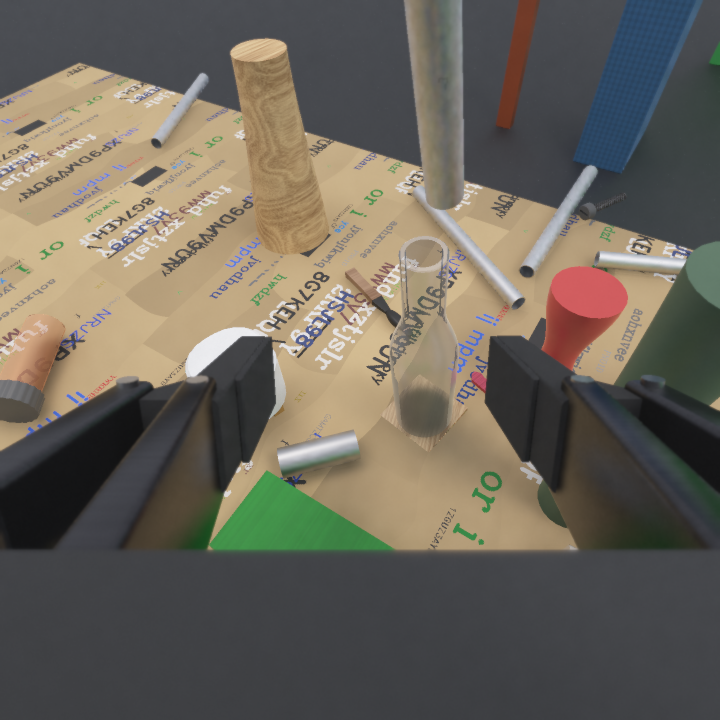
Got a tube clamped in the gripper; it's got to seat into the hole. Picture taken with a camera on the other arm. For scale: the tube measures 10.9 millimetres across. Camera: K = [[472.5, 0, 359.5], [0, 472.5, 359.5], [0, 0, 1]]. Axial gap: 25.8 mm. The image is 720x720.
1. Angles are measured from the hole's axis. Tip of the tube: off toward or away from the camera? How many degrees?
Away, 7°
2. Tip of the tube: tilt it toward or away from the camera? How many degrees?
Toward, 7°
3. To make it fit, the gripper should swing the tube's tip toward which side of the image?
Left
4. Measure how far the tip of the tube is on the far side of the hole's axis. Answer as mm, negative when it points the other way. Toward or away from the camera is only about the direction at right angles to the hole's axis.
-3.0
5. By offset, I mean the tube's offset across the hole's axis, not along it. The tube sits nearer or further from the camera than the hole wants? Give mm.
Nearer, 3.0 mm.
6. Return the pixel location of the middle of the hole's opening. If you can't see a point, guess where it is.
(423, 253)
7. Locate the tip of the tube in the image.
(444, 195)
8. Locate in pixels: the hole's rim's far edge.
(424, 239)
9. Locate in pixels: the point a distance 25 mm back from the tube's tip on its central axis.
(440, 119)
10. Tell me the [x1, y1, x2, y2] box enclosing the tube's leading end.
[425, 181, 464, 209]
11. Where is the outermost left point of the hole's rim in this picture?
(404, 253)
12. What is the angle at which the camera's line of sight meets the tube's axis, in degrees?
44 degrees
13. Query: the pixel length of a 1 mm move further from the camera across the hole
2.1
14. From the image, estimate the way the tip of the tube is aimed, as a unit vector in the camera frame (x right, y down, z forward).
[0.20, 0.42, 0.88]
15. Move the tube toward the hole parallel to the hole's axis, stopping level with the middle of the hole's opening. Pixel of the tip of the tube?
(441, 259)
